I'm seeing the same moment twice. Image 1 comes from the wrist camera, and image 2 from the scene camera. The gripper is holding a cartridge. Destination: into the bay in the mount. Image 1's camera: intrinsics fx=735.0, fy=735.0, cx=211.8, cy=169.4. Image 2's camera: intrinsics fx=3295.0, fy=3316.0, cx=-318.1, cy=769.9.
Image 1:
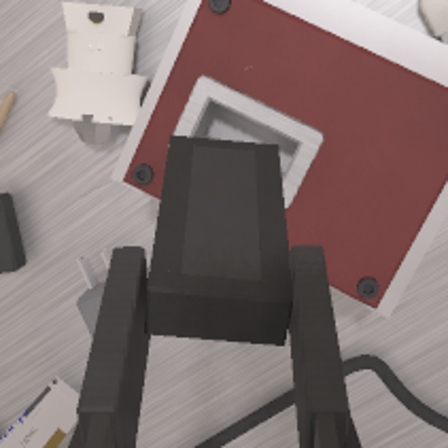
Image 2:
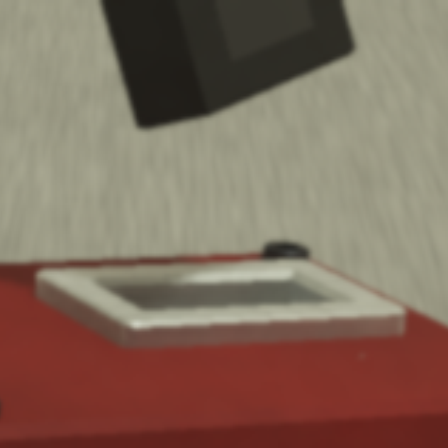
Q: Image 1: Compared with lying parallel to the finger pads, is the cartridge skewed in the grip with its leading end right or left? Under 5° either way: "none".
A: none
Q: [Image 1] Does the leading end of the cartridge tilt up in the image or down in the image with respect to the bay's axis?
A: Up
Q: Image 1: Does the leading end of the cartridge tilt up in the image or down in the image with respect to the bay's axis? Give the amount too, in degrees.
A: Up, 22°
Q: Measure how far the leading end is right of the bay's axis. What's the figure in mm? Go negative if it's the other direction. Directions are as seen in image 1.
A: -2.1
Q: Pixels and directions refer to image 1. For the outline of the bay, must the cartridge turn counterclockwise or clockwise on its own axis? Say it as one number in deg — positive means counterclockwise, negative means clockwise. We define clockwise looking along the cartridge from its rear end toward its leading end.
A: -17
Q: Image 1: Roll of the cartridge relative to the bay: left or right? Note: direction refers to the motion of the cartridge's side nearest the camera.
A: Left
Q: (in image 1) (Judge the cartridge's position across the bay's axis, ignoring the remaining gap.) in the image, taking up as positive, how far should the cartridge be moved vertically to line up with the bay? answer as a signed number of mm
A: +1.2 mm
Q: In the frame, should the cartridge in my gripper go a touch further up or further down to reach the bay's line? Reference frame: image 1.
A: up
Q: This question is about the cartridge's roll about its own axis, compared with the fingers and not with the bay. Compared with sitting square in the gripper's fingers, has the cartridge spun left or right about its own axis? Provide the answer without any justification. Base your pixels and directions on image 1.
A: Right
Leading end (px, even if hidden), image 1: (222, 159)
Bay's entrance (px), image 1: (243, 142)
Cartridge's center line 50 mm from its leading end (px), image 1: (218, 287)
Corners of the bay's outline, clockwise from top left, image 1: (209, 100), (299, 144), (278, 185), (190, 141)
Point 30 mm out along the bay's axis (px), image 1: (226, 158)
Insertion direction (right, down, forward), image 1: [0.19, -0.17, 0.97]
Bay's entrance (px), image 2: (221, 289)
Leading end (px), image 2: (248, 92)
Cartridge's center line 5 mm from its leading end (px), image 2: (236, 52)
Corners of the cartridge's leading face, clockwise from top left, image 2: (144, 130), (285, 70), (350, 55), (208, 116)
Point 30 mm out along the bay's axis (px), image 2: (253, 47)
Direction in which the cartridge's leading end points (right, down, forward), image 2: [0.31, 0.92, 0.23]
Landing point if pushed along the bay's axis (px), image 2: (222, 285)
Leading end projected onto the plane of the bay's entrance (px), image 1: (236, 146)
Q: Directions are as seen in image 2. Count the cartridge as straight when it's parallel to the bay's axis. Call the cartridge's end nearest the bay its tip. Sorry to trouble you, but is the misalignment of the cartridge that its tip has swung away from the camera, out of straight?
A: No
